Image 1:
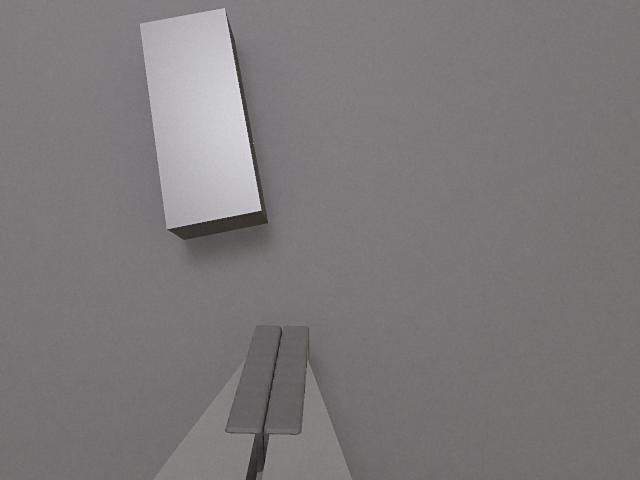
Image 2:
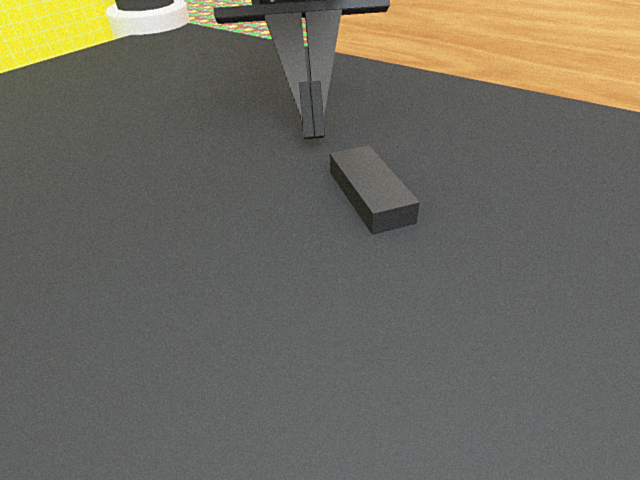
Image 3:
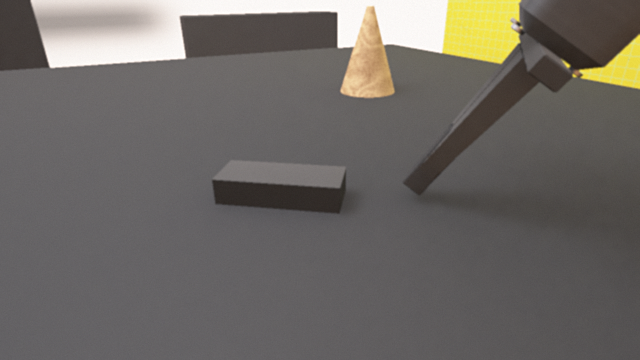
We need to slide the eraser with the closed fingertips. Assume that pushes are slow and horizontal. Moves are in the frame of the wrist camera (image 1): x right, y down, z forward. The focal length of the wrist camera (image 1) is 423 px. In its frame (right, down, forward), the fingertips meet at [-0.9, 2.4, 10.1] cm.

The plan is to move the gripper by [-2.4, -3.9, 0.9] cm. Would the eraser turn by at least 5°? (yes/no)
yes

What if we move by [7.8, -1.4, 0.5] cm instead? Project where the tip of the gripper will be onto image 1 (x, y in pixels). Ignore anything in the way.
[597, 281]
